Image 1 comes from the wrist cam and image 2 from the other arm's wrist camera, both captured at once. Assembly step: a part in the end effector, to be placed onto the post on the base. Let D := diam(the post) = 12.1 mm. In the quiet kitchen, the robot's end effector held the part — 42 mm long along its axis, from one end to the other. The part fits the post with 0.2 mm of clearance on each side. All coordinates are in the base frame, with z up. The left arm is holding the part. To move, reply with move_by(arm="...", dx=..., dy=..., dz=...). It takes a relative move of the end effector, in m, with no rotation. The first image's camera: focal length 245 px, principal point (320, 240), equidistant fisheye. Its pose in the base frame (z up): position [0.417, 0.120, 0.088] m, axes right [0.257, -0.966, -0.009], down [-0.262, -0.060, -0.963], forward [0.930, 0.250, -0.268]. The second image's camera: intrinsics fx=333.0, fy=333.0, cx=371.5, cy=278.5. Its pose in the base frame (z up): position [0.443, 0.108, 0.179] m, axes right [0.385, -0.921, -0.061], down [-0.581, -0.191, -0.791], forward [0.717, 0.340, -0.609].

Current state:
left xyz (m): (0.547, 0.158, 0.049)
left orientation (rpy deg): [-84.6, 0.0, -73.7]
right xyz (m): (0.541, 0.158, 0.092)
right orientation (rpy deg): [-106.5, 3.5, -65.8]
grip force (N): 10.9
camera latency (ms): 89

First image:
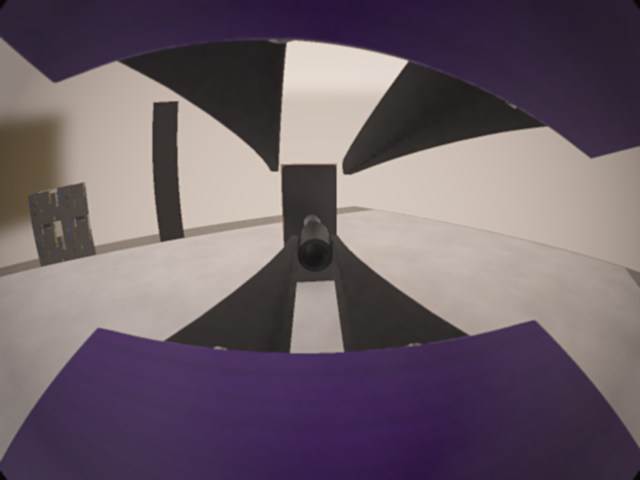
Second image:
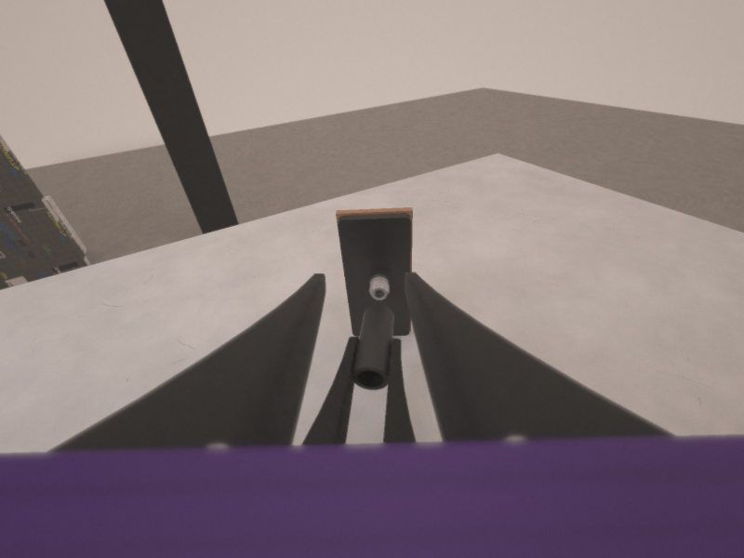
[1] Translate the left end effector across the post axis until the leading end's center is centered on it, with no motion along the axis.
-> move_by(arm="left", dx=0.000, dy=0.000, dz=0.002)
